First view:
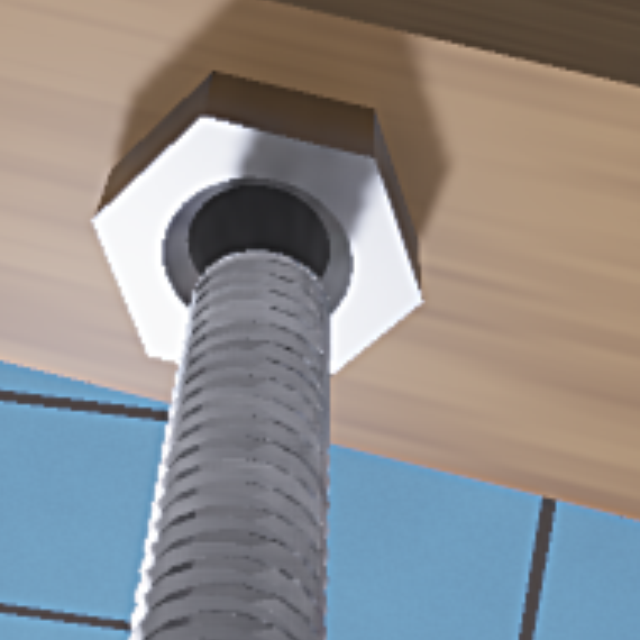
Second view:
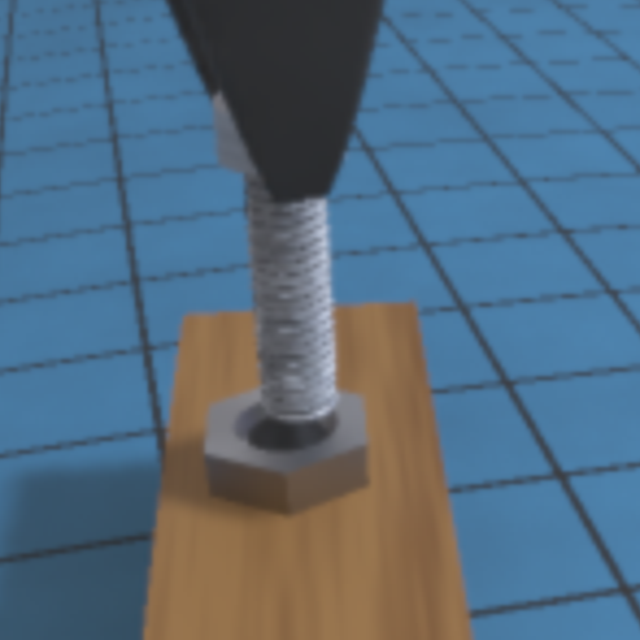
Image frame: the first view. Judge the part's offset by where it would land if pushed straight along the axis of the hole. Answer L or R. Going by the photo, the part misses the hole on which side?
R

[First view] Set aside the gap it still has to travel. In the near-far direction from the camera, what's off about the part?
It's too far from the camera.

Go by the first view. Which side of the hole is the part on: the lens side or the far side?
the far side

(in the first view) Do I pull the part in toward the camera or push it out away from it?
Pull it in toward the camera, 2.3 mm.
